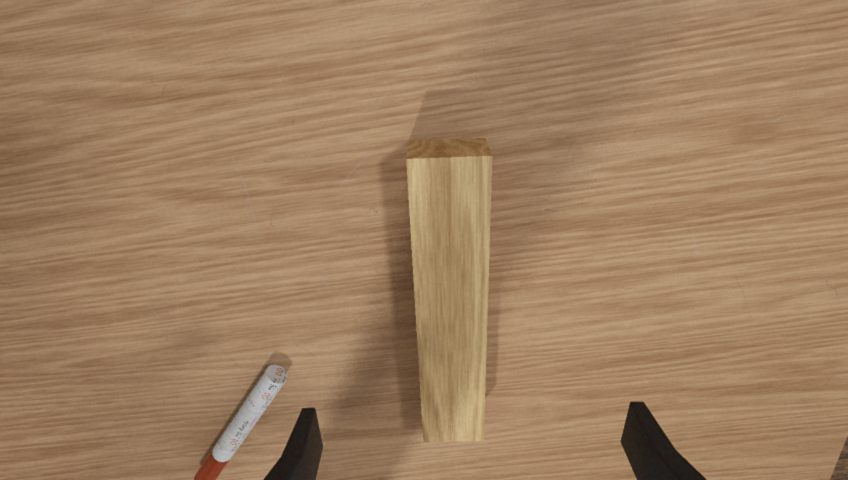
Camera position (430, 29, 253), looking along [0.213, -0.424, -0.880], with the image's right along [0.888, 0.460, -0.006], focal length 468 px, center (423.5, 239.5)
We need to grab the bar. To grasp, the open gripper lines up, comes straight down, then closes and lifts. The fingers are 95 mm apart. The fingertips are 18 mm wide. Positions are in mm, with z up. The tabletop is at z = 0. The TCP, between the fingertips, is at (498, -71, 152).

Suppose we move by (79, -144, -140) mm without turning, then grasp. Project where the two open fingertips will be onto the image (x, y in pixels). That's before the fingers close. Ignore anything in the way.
(386, 424) and (514, 421)

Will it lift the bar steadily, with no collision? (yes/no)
yes

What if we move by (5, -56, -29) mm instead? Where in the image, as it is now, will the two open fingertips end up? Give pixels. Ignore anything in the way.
(294, 456) and (521, 452)

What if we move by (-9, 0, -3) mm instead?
(293, 411) and (597, 405)

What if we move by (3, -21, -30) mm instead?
(321, 399) and (565, 394)

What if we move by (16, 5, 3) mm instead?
(372, 441) and (681, 436)
